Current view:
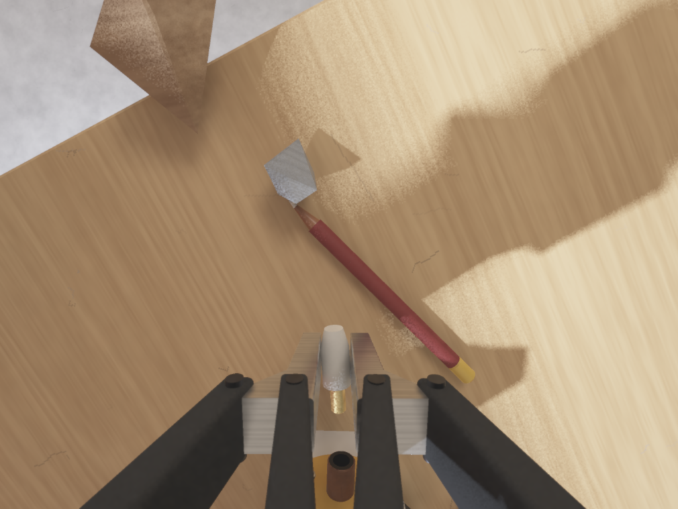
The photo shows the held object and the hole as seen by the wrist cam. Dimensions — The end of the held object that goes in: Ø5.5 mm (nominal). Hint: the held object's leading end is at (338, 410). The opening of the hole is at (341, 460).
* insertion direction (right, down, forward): [-0.03, 0.99, 0.14]
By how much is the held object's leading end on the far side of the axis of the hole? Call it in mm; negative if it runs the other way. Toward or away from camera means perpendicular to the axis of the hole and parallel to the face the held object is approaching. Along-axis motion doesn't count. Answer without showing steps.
+4
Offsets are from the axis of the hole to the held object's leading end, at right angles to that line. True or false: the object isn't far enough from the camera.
False
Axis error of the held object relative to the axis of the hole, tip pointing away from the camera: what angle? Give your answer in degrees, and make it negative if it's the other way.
+1
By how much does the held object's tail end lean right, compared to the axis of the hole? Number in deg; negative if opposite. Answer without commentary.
-5
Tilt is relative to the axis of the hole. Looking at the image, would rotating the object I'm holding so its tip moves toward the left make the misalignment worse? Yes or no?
No
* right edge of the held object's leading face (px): (344, 410)
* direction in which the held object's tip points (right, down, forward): [0.06, 0.99, 0.15]
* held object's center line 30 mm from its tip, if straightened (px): (341, 332)
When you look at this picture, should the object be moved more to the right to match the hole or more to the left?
right
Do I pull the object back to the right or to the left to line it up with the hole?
right
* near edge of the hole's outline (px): (341, 466)
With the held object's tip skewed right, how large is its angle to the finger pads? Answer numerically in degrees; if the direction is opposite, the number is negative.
+4
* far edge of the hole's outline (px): (341, 453)
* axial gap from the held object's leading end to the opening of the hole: 16 mm
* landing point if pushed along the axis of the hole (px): (337, 451)
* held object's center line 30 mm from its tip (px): (333, 333)
